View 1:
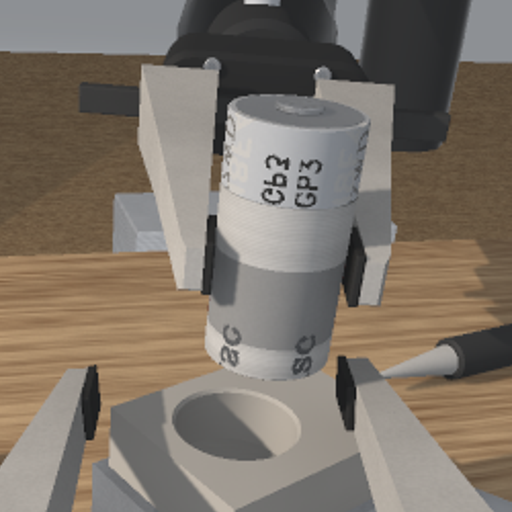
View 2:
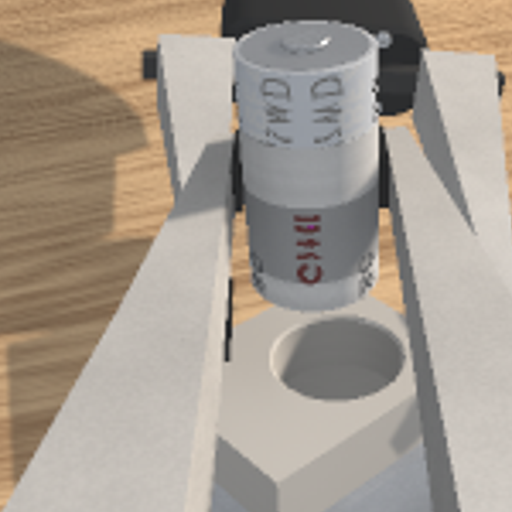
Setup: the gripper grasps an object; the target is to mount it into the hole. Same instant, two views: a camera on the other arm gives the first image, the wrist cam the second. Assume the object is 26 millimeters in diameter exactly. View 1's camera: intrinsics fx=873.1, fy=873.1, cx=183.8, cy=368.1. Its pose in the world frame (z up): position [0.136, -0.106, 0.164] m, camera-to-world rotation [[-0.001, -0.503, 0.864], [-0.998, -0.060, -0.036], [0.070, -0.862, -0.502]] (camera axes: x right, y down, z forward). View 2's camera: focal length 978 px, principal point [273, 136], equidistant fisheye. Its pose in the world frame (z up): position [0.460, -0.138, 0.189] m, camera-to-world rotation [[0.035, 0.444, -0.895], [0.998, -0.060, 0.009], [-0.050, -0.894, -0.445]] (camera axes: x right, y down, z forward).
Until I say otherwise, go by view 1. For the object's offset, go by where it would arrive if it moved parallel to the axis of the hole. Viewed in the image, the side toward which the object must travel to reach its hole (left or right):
Left
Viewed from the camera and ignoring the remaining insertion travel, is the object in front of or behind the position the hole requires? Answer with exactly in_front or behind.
in_front
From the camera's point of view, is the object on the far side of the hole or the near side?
The near side
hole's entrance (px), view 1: [236, 422]
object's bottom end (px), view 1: [265, 350]
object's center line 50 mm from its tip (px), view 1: [299, 110]
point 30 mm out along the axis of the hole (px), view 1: [251, 301]
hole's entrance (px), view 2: [337, 355]
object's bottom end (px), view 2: [314, 274]
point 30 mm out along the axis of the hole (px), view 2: [334, 237]
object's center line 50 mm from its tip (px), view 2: [304, 44]
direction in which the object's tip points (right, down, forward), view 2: [0.06, 0.89, 0.45]
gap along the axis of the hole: 1.99 cm
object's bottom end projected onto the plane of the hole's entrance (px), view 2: [317, 350]
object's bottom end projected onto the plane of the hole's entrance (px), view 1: [255, 428]
